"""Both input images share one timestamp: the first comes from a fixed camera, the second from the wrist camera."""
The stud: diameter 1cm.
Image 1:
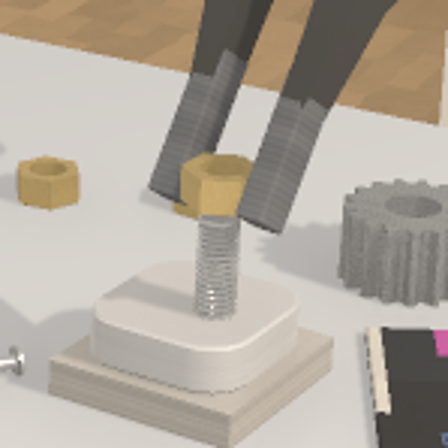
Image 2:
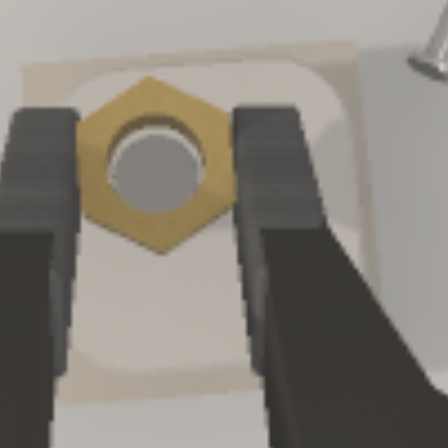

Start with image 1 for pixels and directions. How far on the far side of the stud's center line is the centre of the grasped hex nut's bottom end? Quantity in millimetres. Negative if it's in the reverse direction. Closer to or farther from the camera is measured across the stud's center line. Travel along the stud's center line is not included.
0.0

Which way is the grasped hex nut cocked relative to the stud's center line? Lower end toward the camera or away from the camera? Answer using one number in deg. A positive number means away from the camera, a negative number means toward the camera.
0

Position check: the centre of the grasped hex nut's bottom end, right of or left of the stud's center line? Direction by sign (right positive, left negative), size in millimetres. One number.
0.0

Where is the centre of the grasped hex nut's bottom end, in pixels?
(220, 202)

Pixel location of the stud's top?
(219, 215)

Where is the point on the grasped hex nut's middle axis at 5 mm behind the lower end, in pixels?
(221, 182)

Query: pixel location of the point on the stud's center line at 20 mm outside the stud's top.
(223, 133)

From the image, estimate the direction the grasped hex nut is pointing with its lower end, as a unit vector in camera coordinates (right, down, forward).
[-0.10, 0.92, 0.38]

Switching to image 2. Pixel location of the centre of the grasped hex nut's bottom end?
(156, 173)

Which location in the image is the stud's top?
(156, 176)

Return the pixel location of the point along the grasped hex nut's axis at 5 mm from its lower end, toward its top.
(155, 167)

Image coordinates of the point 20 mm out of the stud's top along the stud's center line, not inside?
(156, 150)

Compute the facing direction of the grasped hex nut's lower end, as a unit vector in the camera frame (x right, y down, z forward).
[0.00, 0.17, 0.98]

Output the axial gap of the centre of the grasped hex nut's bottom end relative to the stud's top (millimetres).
3.2

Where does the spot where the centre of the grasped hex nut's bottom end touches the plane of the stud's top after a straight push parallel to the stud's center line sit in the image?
(156, 176)

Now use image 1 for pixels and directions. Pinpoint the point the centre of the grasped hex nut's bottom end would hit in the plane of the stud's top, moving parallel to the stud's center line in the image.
(219, 215)
